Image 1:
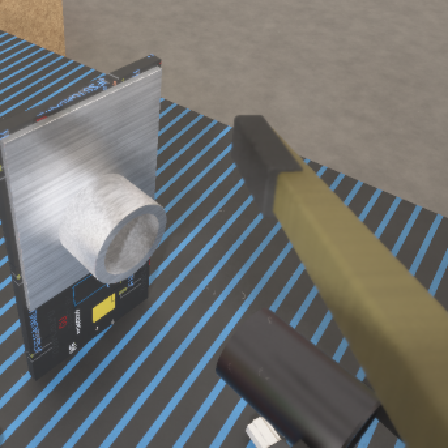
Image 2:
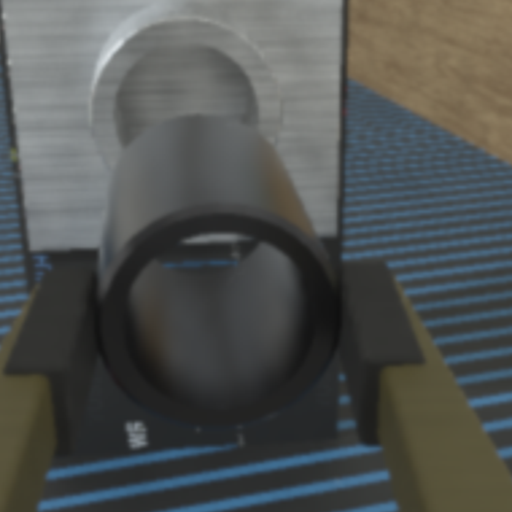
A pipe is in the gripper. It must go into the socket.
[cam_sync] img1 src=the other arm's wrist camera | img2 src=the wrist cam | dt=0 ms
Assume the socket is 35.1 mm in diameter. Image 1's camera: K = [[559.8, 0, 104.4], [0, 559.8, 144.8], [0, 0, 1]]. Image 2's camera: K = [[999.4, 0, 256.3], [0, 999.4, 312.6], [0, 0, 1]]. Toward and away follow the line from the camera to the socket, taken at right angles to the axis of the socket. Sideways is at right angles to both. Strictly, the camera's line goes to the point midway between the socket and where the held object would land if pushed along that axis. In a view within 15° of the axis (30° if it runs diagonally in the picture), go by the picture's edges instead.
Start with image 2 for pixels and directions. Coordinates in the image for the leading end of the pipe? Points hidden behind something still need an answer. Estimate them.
x=200, y=207

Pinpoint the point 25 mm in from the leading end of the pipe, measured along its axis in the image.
x=209, y=257

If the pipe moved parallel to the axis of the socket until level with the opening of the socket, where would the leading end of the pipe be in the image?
x=185, y=116

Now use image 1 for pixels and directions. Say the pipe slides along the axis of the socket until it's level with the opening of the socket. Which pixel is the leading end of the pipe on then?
x=131, y=245

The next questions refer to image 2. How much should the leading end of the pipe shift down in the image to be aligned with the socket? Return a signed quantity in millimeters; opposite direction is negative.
-0.1

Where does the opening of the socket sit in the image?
x=186, y=116

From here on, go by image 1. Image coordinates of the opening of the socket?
x=132, y=244

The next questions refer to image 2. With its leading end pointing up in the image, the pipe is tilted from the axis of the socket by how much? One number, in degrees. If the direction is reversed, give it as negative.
0

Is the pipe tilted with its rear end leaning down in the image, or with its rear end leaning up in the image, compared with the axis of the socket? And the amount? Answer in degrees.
0°

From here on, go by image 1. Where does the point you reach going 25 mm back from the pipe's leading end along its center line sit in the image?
x=296, y=386

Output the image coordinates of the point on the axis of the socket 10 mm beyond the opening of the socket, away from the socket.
x=146, y=256

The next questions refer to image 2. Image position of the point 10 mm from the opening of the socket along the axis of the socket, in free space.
x=188, y=126

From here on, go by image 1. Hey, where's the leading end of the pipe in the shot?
x=243, y=341
